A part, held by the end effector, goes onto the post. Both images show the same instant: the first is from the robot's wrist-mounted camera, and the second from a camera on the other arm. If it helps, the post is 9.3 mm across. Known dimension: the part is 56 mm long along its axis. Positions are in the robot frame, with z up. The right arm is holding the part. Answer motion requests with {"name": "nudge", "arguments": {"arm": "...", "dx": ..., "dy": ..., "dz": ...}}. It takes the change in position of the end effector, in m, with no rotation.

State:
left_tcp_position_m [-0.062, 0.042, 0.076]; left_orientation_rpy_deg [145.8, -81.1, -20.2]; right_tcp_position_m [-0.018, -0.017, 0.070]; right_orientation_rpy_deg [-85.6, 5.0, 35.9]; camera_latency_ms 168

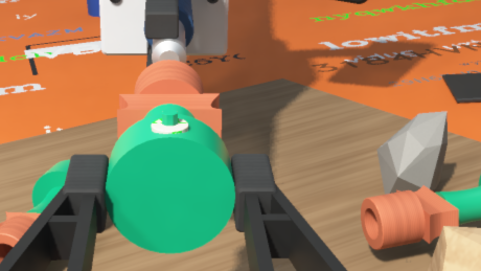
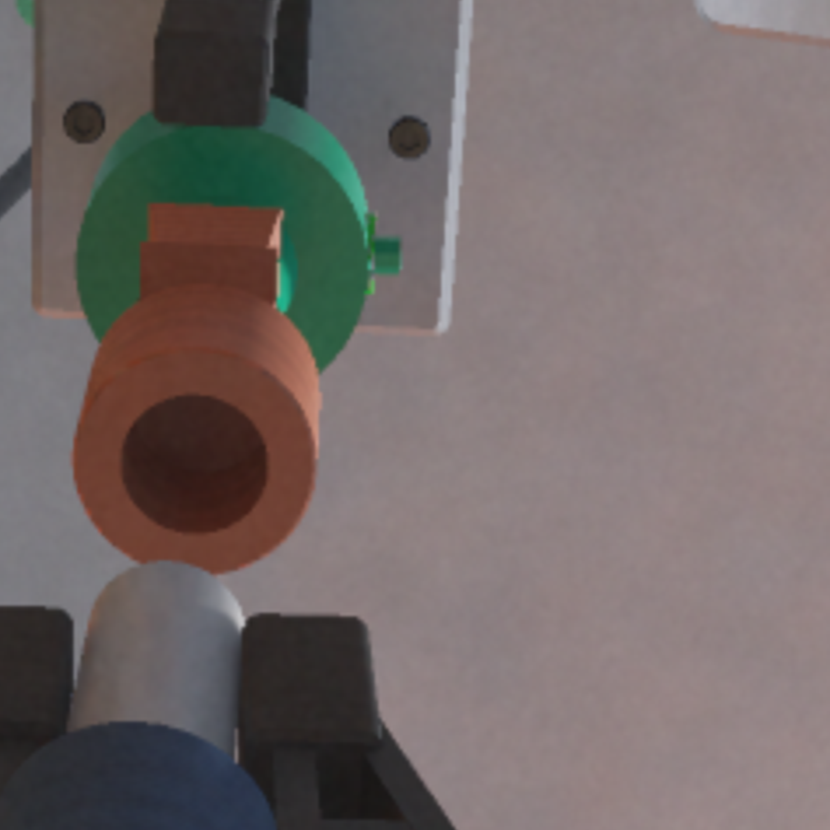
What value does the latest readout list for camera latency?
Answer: 168 ms
